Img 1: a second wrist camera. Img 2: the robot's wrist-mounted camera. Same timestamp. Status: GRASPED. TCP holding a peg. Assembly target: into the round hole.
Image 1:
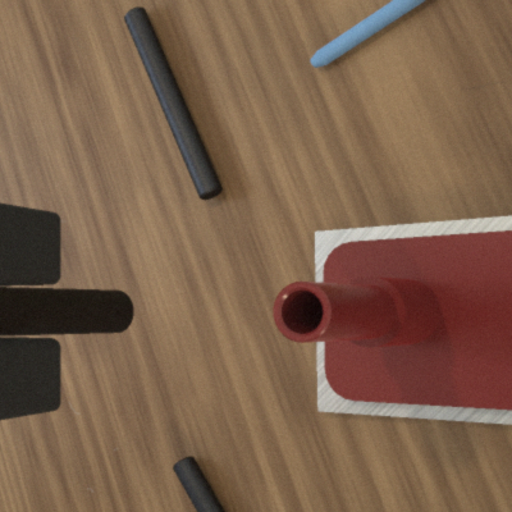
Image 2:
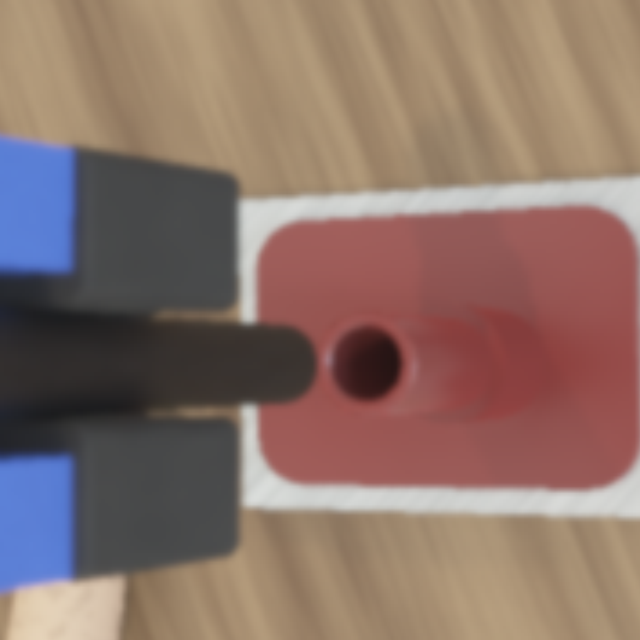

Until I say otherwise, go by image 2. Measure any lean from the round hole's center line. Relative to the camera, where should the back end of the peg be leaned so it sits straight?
Away from the camera
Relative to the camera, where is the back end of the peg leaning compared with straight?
Toward the camera
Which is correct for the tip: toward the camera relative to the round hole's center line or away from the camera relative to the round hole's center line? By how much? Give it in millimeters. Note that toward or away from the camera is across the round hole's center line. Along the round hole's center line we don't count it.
toward, 9.3 mm
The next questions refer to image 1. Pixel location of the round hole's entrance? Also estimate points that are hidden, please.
(300, 311)
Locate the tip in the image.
(118, 311)
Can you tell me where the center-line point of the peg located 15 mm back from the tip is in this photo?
(61, 311)
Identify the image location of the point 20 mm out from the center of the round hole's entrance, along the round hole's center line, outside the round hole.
(253, 311)
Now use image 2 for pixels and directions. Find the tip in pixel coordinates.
(282, 364)
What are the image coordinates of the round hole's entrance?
(364, 363)
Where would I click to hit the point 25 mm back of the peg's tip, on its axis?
(175, 364)
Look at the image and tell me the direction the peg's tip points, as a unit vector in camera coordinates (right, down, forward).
[0.41, 0.01, 0.91]
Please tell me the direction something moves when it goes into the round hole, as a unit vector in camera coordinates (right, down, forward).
[0.44, 0.01, 0.90]
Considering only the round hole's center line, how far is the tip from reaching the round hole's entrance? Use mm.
50.6 mm
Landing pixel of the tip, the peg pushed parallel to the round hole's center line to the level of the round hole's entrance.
(438, 364)
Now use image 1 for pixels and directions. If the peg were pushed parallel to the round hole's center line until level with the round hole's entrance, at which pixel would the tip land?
(260, 311)
